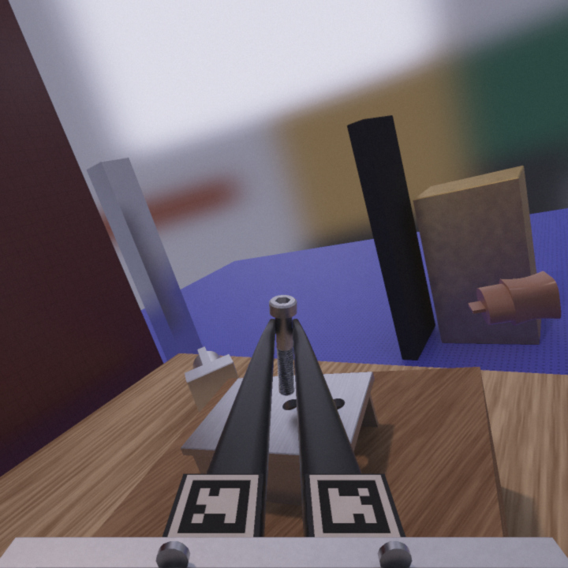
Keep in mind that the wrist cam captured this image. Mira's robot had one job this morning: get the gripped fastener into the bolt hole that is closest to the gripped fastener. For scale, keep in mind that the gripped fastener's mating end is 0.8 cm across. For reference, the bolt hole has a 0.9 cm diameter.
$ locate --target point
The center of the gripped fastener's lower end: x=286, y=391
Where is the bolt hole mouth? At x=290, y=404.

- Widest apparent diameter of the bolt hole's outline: 18 px
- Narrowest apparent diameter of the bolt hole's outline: 10 px
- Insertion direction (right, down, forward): [0.29, 0.92, 0.26]
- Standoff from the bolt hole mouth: 7.8 mm
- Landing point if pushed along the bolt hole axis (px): x=291, y=404

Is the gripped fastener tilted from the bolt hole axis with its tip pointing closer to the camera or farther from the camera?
Farther

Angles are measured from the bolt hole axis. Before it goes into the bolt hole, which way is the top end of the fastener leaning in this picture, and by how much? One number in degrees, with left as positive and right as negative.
-13°

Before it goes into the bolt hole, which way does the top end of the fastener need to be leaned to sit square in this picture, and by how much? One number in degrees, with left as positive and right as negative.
13°
